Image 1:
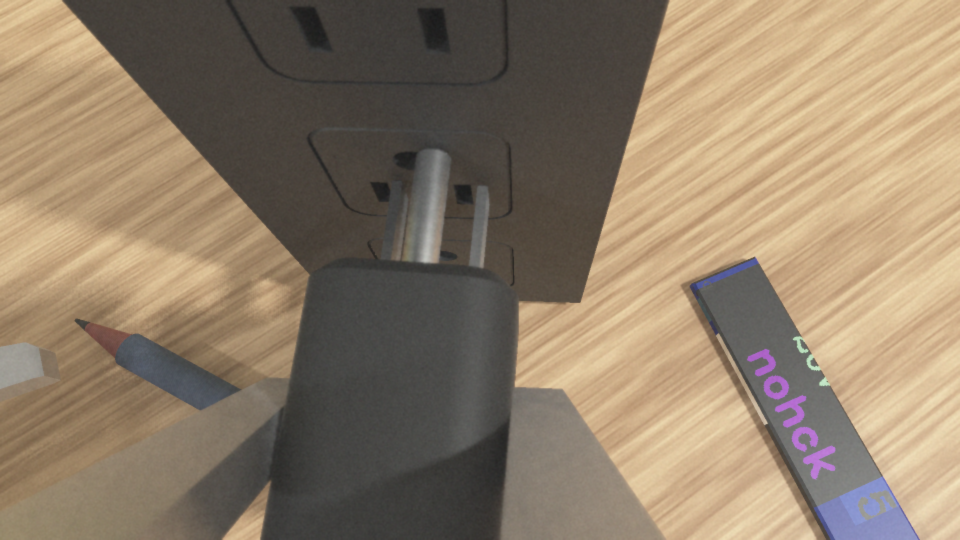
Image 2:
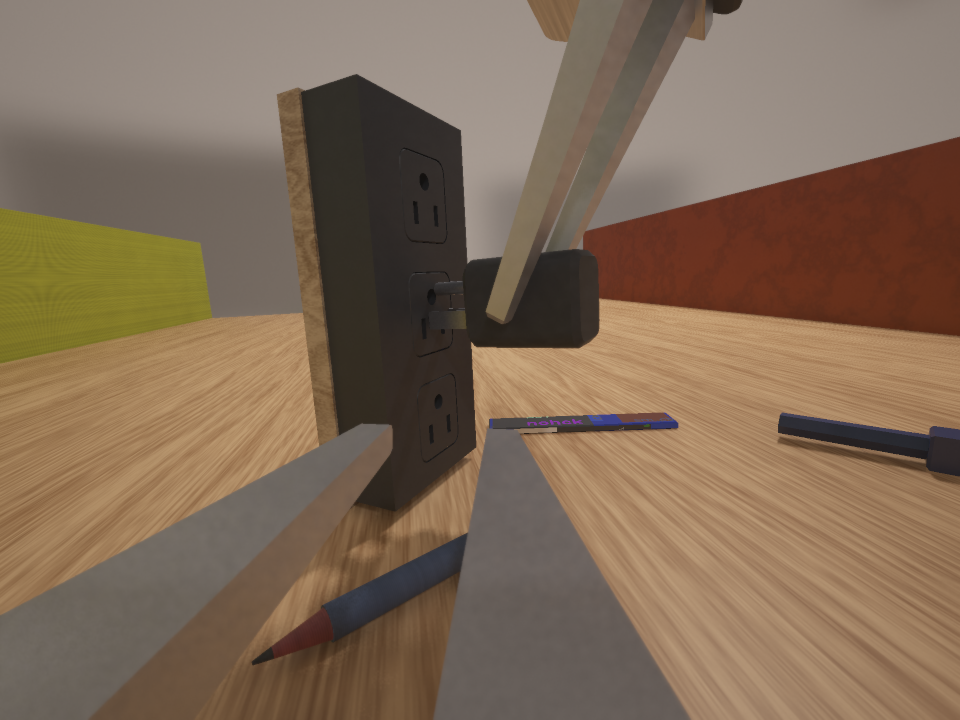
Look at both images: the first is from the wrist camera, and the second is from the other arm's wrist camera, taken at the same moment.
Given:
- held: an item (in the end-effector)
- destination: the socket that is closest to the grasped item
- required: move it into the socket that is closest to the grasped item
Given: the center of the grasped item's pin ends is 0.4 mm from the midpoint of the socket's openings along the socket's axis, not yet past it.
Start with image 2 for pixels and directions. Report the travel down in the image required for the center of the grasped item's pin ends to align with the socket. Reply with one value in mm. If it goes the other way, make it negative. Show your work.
Leading end at (438, 305), socket at (432, 312)
Gap along the axis ≈ 0.4 mm
Pushed straight in, it lands at (437, 305)
Its miss has a component of 7.7 px up in the image
Scale that way ≈ 2.69 px/mm
Offset = 7.7 / 2.69 = 2.9 mm
Final answer: 2.9
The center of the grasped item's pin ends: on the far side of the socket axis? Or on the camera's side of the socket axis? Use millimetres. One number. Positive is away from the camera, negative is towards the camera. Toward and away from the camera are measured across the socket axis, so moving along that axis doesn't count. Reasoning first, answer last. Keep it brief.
Image 2: leading end at (438, 305), socket at (432, 312)
Image 1: leading end at (438, 174), socket at (418, 179)
Let g be the gap along the axis, d the offset away from image 2's camera, and s the offset downward in image 2
s ≈ -2.9 mm
In image 2 it looks 2.0 mm out along the axis: 0.84 g + 0.55 d + 0.01 s = 2.0
In image 1 it looks 2.8 mm across the axis (right is positive): 1.0 d + 0.09 s = 2.8
Solving: g = 0.4 mm, d = 3.1 mm
Final answer: 3.1
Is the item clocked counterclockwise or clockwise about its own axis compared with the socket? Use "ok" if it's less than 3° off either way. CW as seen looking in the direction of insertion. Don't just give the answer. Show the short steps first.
Across its leading end, its midline runs from (436, 283) to (440, 326)
Matched to the socket, that would run from (436, 283) to (440, 326)
So it's rolled about 0°
Final answer: ok
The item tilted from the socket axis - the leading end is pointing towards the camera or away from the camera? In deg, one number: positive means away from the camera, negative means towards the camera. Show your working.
Leading end at (438, 305)
50 mm back along its center line: (566, 298)
If it were straight, that would be at (568, 303)
The difference has a component of 1.6 px towards the camera
At about 0.86 px/mm, that's 1.6 / 0.86 = 1.9 mm
Its back end leans asin(1.9 / 50) = 2° that way, so its leading end points away from the camera
Final answer: 2
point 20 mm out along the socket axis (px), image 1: (407, 309)
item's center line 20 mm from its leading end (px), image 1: (422, 306)
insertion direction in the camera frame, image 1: [0.05, -0.95, 0.31]
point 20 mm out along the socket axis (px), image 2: (480, 312)
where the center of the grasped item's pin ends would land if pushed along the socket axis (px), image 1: (438, 172)
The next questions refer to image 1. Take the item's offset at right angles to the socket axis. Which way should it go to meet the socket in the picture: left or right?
Left
